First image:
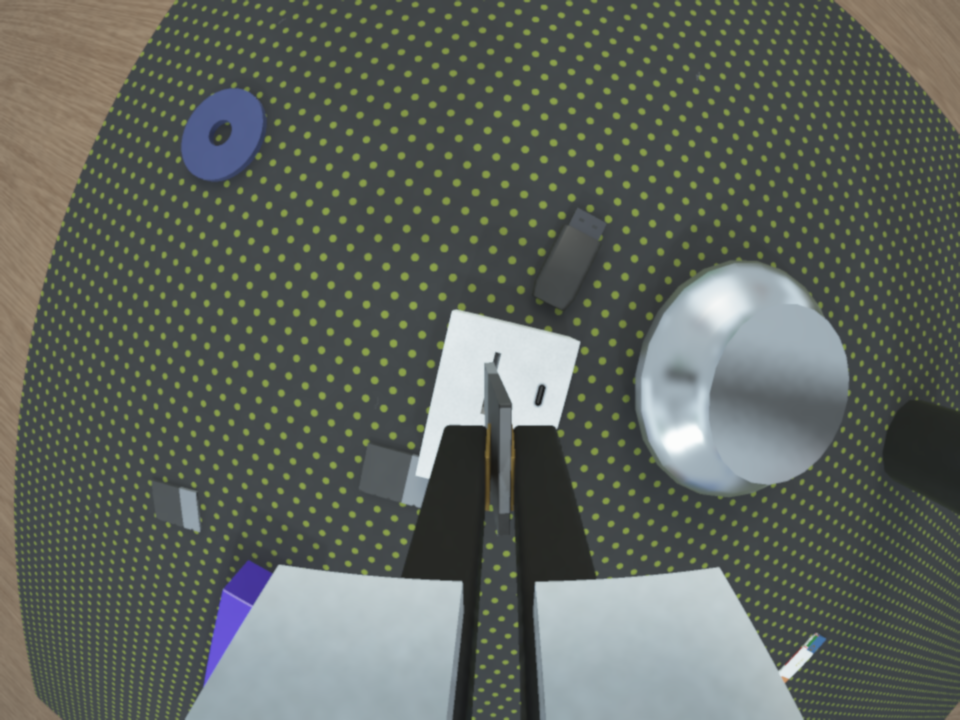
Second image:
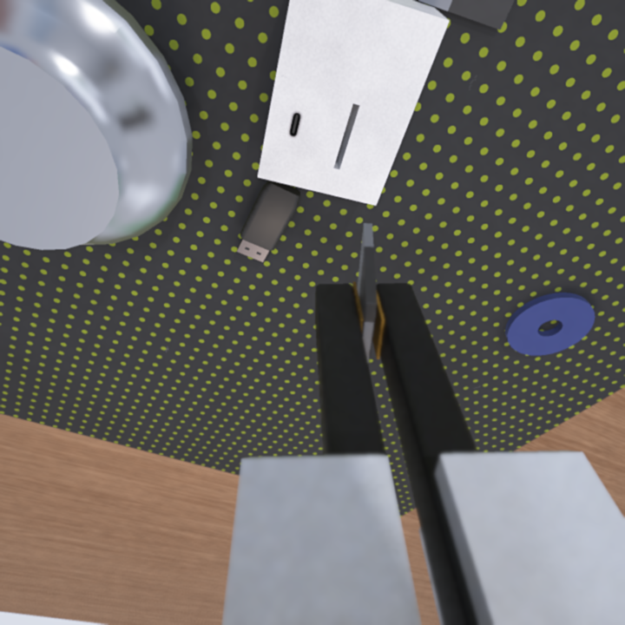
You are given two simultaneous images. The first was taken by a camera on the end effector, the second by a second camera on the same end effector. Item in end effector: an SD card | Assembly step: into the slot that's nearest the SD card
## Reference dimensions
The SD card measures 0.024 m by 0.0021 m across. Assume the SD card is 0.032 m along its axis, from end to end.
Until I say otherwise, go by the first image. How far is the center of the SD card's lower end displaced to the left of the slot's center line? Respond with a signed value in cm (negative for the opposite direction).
+0.12
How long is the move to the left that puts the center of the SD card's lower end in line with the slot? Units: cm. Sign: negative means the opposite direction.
-0.12
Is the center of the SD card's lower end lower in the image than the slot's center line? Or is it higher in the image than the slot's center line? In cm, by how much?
Higher, 0.56 cm
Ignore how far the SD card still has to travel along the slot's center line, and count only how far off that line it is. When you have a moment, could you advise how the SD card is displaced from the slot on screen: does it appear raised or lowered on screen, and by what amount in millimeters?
Raised, 5.6 mm
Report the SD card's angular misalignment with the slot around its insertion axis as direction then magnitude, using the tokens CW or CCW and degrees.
CCW 14
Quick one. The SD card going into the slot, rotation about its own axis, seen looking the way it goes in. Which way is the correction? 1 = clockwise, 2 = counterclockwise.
1
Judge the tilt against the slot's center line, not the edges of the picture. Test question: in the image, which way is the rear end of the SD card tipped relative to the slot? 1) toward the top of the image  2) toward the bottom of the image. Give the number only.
2
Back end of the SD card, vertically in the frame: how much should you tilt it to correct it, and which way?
4°, up
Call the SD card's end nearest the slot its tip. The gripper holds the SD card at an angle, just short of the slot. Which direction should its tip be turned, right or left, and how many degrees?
Right, 4 degrees
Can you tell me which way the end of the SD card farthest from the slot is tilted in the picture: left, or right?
Right
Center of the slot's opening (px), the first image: (490, 383)
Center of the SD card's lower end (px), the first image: (488, 414)
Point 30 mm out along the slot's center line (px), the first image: (491, 400)
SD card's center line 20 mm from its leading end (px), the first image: (497, 446)
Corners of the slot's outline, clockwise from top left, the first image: (495, 351), (501, 353), (486, 415), (479, 413)
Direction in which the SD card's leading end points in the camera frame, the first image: [-0.06, -0.19, 0.98]
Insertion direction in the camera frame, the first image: [0.01, -0.12, 0.99]
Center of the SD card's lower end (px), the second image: (363, 264)
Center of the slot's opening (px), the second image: (346, 138)
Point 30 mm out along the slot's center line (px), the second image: (351, 175)
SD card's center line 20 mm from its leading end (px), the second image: (364, 312)
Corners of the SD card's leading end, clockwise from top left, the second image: (363, 222), (372, 223), (363, 301), (356, 300)
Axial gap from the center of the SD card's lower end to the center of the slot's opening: 6.96 cm
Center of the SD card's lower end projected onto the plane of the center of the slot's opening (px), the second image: (348, 153)
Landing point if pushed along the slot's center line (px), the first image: (487, 369)
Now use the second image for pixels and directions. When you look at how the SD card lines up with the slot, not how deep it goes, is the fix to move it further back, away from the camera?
No
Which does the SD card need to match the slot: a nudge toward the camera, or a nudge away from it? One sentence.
It needs a nudge toward the camera.
